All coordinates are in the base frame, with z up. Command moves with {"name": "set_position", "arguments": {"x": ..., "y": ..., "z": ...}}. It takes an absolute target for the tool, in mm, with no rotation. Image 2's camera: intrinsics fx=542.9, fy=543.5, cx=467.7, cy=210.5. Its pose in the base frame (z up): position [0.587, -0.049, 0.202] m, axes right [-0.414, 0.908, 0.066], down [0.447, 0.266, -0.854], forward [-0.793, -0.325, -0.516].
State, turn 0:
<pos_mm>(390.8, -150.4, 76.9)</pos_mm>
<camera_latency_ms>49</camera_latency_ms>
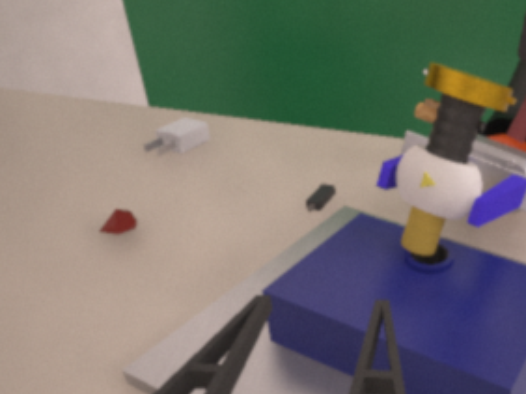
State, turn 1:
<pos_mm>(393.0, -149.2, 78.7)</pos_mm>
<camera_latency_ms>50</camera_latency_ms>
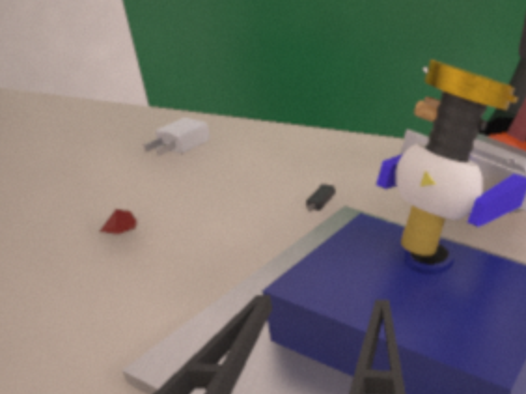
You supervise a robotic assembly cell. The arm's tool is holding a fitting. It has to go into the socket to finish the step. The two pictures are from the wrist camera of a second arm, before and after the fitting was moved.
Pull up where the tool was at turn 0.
(390.8, -150.4, 76.9)

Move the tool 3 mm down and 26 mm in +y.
{"name": "set_position", "arguments": {"x": 393.0, "y": -123.2, "z": 75.7}}
